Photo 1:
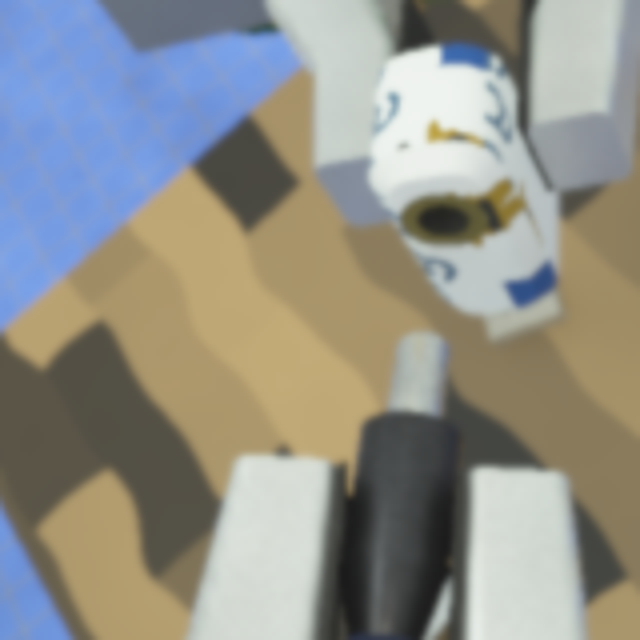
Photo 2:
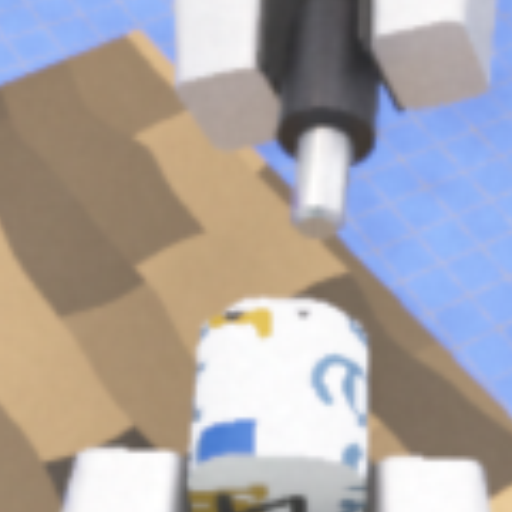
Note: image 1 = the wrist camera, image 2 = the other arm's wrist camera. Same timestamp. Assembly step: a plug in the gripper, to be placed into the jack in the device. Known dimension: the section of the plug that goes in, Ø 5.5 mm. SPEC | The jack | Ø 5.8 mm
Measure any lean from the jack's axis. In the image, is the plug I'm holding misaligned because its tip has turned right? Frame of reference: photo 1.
Yes

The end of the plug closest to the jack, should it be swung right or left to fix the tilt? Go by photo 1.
It should be swung left.

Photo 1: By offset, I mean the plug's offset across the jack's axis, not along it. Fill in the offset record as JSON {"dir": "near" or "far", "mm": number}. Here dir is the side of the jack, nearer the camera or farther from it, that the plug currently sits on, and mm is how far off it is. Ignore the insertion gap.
{"dir": "far", "mm": 2.0}

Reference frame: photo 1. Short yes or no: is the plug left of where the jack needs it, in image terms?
Yes

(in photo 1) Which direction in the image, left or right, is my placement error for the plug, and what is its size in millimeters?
Left, 1.2 mm

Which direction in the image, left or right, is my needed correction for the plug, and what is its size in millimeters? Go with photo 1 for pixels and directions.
Right, 1.2 mm
